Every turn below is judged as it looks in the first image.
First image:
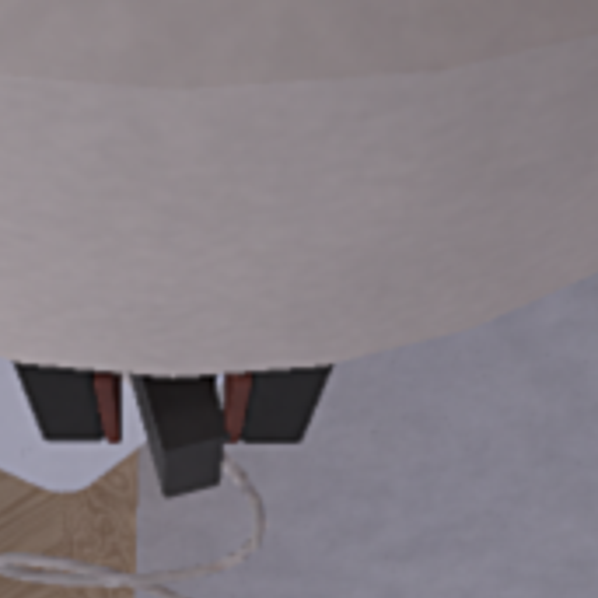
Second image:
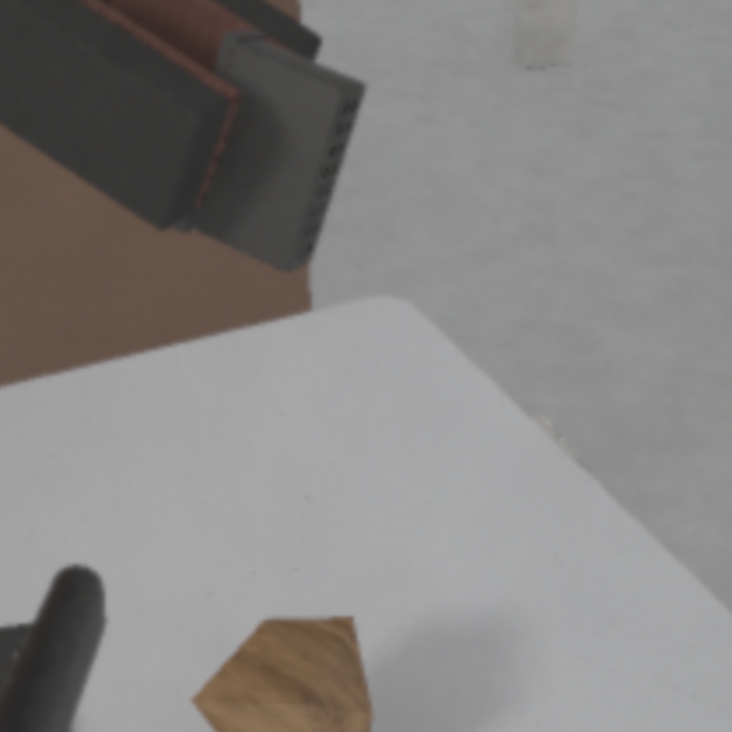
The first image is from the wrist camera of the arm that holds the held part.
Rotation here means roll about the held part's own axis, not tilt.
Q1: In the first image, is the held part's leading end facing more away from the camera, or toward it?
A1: away

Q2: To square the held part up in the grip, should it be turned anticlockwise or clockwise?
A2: clockwise
